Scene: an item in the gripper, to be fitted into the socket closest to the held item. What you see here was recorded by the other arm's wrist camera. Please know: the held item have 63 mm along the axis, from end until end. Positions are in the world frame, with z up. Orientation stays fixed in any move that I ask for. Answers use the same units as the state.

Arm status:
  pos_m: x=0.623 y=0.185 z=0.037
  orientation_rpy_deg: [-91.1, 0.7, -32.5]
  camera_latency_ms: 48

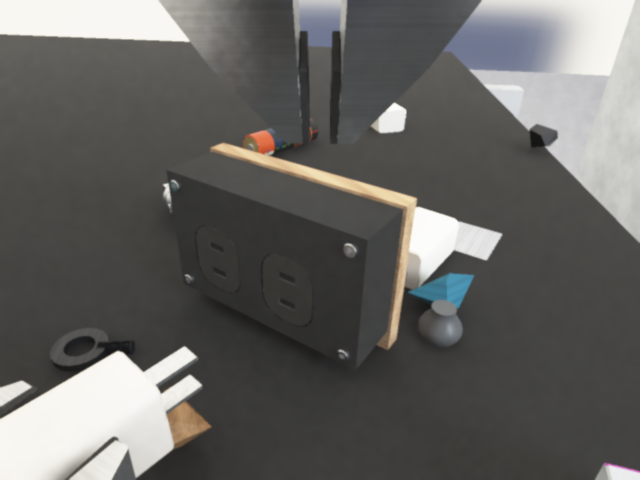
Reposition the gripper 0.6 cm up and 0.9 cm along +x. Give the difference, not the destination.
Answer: x=0.009 y=0.000 z=0.006
